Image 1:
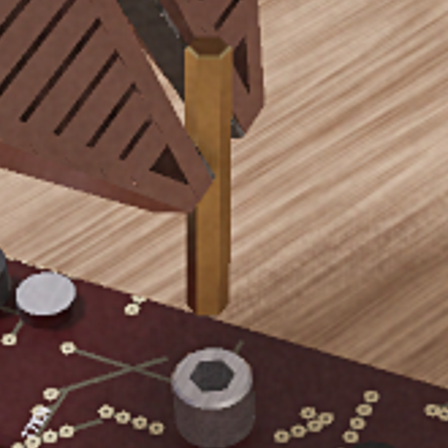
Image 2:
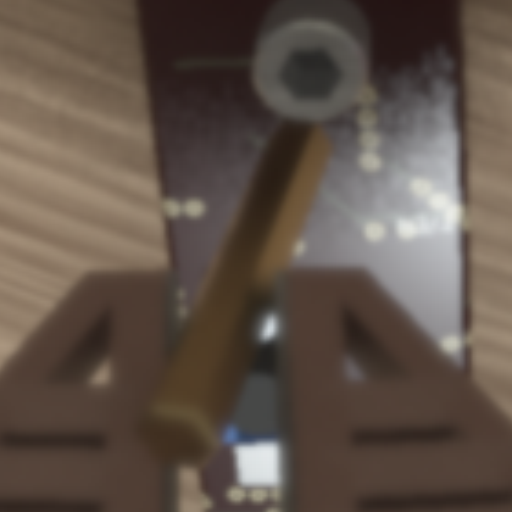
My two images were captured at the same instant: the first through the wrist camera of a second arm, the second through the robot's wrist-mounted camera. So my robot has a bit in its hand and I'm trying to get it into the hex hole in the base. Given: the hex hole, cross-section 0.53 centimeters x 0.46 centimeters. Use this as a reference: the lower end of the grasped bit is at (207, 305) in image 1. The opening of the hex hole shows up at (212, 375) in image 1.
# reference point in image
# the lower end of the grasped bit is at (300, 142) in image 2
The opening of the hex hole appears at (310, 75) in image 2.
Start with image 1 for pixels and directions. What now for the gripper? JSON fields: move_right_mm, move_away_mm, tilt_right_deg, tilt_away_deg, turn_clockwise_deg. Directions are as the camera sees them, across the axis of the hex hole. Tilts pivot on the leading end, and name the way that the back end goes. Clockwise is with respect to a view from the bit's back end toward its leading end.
{"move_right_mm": 0.0, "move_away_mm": 0.0, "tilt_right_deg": -3, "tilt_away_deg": -7, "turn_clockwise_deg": -5}
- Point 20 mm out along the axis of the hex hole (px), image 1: (203, 245)
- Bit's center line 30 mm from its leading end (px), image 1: (208, 74)
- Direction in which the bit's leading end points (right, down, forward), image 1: [0.01, 0.89, 0.45]
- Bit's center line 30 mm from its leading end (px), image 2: (192, 401)
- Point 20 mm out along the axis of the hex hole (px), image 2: (292, 207)
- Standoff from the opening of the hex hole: 11.0 mm
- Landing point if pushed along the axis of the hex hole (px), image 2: (310, 74)
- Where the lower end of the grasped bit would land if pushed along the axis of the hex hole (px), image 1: (212, 375)

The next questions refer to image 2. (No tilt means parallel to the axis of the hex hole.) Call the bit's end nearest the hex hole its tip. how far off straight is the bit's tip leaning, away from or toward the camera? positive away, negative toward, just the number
-2°
